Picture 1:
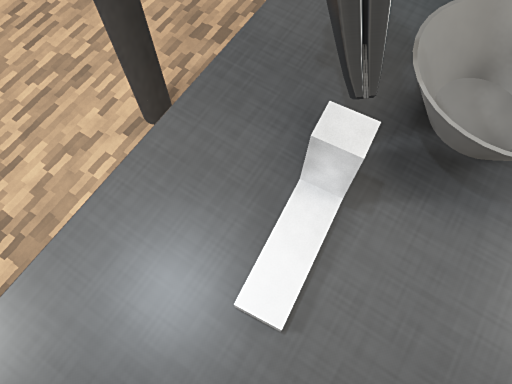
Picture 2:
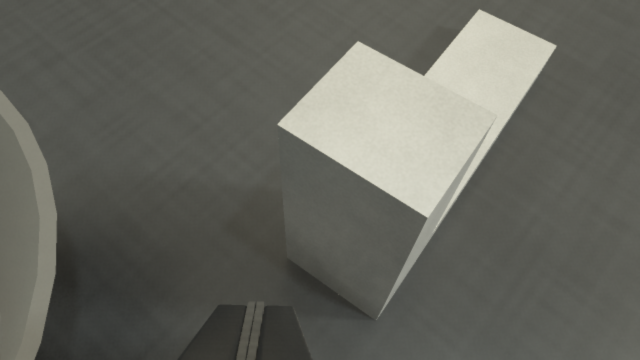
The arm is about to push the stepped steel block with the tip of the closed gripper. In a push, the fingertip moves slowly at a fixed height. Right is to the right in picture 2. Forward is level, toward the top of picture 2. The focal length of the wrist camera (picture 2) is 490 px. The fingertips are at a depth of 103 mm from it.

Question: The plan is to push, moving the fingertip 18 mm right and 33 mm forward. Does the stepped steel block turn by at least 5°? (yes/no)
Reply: no
